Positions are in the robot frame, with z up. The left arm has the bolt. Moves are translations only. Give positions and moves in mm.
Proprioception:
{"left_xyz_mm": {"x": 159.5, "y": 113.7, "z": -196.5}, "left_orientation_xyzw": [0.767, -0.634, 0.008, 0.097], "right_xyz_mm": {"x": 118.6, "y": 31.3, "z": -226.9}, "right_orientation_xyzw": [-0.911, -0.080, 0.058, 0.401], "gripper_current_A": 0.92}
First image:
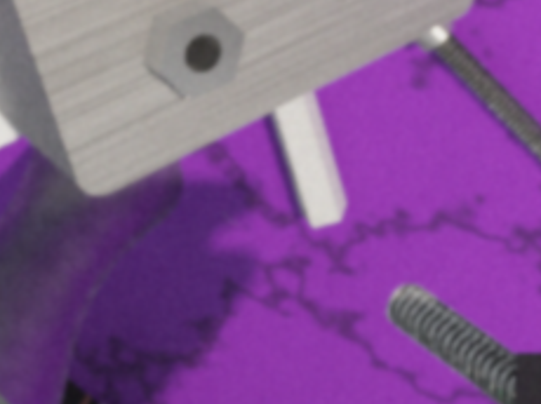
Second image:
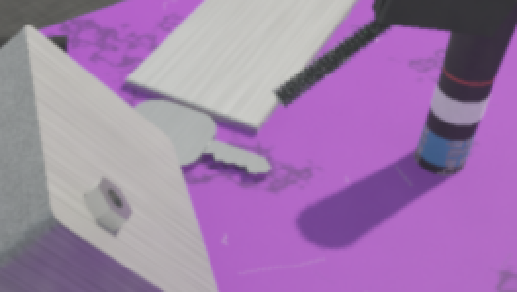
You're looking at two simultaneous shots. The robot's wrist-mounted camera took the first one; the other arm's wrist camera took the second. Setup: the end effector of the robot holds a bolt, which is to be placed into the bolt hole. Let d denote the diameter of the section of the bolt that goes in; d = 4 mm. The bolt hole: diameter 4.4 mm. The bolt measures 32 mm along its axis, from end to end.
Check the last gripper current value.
0.92 A
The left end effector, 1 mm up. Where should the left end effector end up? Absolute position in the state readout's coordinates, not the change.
{"x": 159.5, "y": 113.7, "z": -195.5}
